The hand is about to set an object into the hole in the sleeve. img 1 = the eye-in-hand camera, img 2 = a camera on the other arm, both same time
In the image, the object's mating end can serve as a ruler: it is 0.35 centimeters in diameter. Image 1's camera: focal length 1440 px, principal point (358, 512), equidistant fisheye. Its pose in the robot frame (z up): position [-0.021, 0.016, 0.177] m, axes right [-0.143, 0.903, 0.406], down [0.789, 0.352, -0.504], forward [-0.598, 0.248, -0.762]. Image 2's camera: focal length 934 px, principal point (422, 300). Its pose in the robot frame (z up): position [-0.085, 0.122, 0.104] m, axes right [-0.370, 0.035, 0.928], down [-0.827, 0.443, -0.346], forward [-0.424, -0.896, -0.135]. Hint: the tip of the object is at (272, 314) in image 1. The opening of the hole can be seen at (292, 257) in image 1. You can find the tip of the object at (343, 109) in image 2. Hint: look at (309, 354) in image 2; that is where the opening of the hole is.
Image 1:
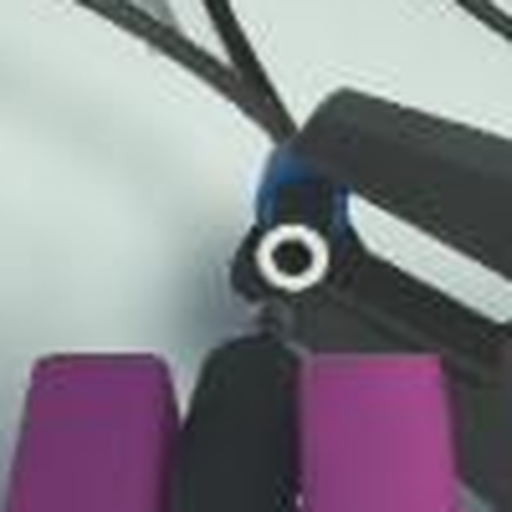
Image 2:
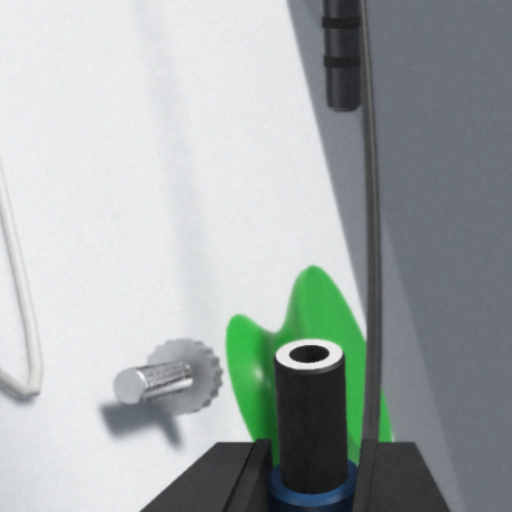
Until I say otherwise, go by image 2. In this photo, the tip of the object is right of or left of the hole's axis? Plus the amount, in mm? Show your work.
Tip at (343, 109), hole at (309, 354)
Gap along the axis ≈ 25.2 mm
Pushed straight in, it lands at (349, 345)
Its miss has a component of 40.1 px right
Scale that way ≈ 9.49 px/mm
Offset = 40.1 / 9.49 = 4.2 mm
=> 4.2 mm right
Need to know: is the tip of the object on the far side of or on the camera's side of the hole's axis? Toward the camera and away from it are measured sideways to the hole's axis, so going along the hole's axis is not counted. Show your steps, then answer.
Image 2: tip at (343, 109), hole at (309, 354)
Image 1: tip at (272, 314), hole at (292, 257)
Let g be the gap along the axis, d the offset away from image 2's camera, and s the offset to the right in image 2
s ≈ 4.2 mm
In image 2 it looks 23.3 mm out along the axis: 0.89 g + 0.45 d - 0.01 s = 23.3
In image 1 it looks -0.9 mm across the axis (right is positive): -0.98 d + 0.2 s = -0.9
Solving: g = 25.3 mm, d = 1.8 mm
=> far side
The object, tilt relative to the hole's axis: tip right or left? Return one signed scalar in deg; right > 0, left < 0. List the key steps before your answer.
Tip at (343, 109)
10 mm back along its center line: (340, 1)
If it were straight, that would be at (341, 1)
The difference has a component of 0.9 px left
At about 10.9 px/mm, that's 0.9 / 10.9 = 0.1 mm
Its rear end leans asin(0.1 / 10) = 1° that way, so its tip points right
=> 1
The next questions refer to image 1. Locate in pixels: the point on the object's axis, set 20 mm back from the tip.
(246, 426)
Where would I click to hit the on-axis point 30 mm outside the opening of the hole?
(270, 388)
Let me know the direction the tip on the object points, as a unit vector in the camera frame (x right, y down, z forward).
[0.04, -0.52, 0.85]
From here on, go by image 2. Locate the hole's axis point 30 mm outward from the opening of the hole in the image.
(296, 62)
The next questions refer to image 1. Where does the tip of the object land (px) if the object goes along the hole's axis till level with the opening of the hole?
(291, 214)
